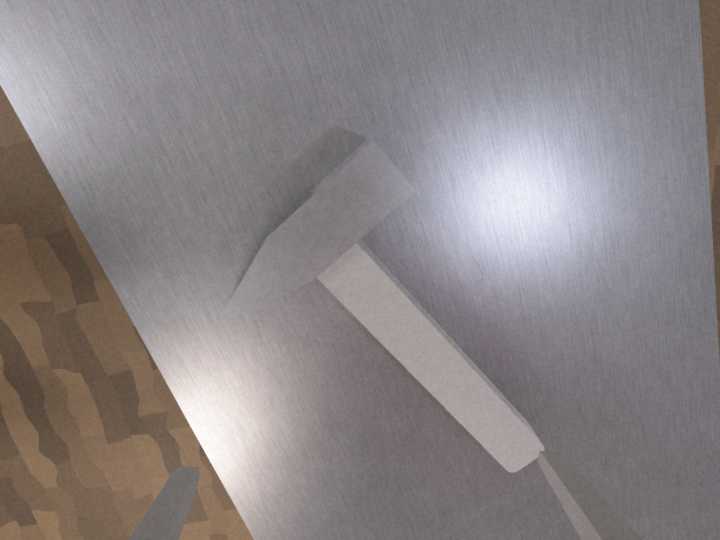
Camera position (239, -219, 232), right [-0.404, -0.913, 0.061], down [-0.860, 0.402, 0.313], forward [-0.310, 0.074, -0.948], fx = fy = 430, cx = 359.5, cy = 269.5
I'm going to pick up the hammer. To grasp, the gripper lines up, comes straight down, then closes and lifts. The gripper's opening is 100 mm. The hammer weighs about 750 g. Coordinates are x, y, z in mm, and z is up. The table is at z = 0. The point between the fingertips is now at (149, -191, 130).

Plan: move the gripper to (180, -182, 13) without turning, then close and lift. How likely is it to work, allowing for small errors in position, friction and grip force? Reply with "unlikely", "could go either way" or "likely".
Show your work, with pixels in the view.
Open fingertips: (219, 266) and (408, 262)
Their height above the table: 13 mm
Way in: clear.
The fingers overlap it by 18 mm from their tips.
They meet a corner or a slope.
That's too steep for friction to hold.
Answer: unlikely

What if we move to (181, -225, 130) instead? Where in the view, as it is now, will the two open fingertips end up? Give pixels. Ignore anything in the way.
(256, 335) and (627, 325)

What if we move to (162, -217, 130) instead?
(260, 402) and (612, 389)

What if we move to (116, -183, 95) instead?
(253, 472) and (505, 461)

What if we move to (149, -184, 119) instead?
(190, 451) and (503, 438)

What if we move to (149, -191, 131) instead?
(198, 474) and (540, 459)

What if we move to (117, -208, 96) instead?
(310, 448) and (564, 437)

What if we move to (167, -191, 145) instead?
(144, 465) and (545, 448)

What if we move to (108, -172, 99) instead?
(236, 505) and (489, 492)
